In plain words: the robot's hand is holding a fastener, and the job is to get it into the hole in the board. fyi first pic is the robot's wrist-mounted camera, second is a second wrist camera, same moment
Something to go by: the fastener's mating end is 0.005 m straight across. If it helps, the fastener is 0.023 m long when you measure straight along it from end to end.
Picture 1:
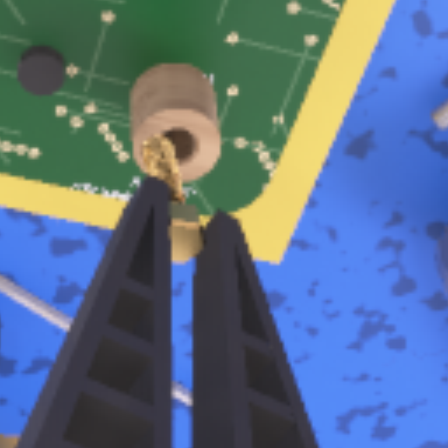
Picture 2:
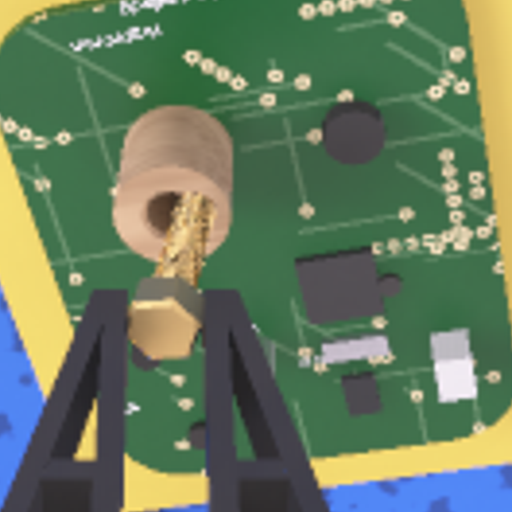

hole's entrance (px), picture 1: (177, 146)
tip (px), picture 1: (156, 147)
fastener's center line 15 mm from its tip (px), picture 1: (170, 207)
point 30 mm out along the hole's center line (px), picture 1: (187, 266)
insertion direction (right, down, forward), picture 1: [-0.05, -0.60, 0.80]
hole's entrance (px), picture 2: (171, 216)
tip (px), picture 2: (195, 208)
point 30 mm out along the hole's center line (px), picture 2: (154, 383)
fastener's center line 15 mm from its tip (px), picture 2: (174, 285)
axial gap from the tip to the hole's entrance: 0.4 mm
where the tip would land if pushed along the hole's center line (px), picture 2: (195, 206)
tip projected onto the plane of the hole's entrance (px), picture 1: (156, 146)

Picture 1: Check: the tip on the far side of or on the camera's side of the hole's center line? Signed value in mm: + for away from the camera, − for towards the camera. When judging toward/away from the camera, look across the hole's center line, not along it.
-0.4

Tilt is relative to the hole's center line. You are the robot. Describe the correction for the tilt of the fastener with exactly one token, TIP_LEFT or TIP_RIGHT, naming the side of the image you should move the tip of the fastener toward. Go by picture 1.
TIP_RIGHT

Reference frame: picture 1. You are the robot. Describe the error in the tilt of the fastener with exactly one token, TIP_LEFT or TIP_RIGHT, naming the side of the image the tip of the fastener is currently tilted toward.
TIP_LEFT

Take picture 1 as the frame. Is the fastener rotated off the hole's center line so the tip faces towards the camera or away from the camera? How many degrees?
4° towards

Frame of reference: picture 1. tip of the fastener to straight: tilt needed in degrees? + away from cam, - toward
+4°

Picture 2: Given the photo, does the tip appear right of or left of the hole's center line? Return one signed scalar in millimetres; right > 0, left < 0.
2.8

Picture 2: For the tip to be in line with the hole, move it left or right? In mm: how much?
2.8 mm left
